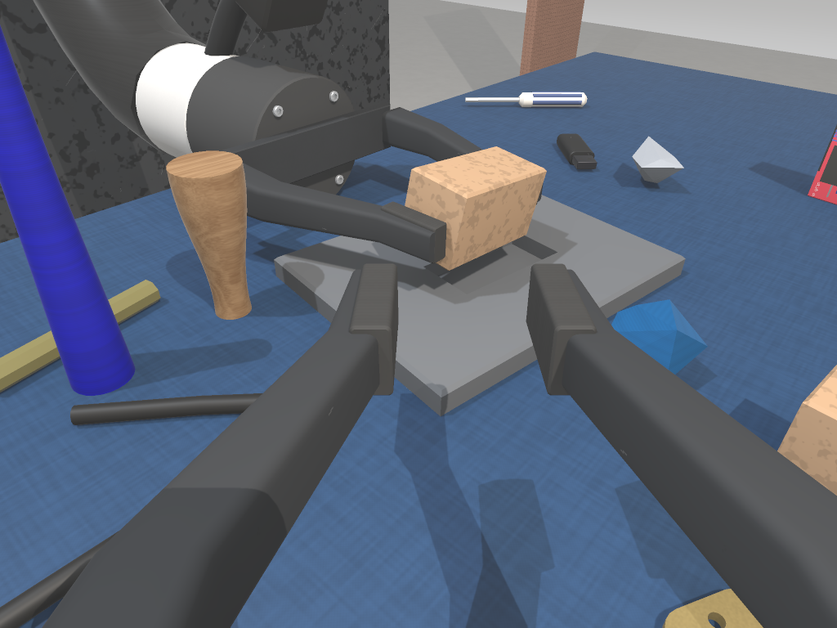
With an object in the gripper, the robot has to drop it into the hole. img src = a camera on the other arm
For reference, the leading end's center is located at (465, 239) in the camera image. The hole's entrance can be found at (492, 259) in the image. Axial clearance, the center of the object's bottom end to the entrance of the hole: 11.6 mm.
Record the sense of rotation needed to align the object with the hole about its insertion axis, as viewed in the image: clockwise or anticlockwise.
clockwise

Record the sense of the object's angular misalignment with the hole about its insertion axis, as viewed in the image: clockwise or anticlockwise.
anticlockwise

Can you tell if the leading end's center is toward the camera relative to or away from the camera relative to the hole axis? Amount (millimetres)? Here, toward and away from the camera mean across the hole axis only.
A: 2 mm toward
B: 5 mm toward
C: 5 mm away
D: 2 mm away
B

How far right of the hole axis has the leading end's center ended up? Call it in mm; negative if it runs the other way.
-12

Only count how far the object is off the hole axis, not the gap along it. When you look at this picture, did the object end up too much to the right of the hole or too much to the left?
left

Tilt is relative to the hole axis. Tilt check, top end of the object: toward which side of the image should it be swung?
Left

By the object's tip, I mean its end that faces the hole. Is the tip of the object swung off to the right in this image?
No.

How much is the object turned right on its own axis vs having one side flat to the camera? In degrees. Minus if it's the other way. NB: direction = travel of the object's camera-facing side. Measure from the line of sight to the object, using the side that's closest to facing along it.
-31

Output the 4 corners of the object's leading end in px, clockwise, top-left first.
(401, 242), (479, 212), (522, 236), (448, 270)

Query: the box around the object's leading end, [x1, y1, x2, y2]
[401, 212, 522, 270]

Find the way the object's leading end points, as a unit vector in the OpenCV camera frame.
[-0.18, 0.80, 0.57]

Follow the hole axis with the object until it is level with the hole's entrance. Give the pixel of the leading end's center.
(463, 263)
